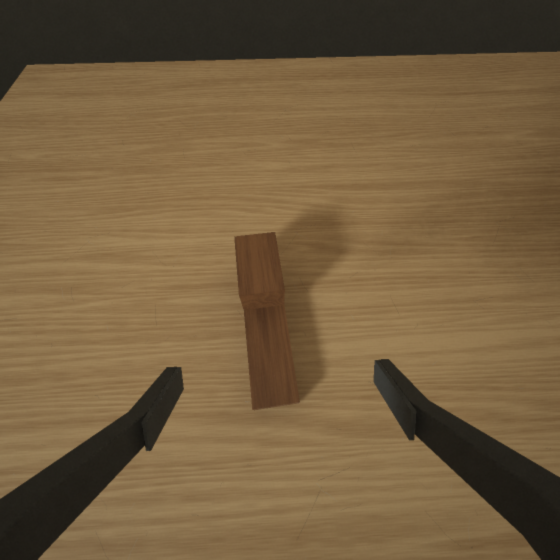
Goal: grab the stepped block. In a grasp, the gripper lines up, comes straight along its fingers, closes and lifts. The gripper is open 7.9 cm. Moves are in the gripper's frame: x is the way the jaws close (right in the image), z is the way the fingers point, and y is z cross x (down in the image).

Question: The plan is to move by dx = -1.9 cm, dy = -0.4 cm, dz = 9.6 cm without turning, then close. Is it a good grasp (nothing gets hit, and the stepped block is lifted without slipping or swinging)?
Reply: Yes.

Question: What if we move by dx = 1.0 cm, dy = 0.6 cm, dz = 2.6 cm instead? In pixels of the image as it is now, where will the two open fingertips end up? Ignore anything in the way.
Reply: (220, 359) and (374, 353)

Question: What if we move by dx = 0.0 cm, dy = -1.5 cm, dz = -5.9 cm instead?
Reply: (73, 481) and (485, 463)
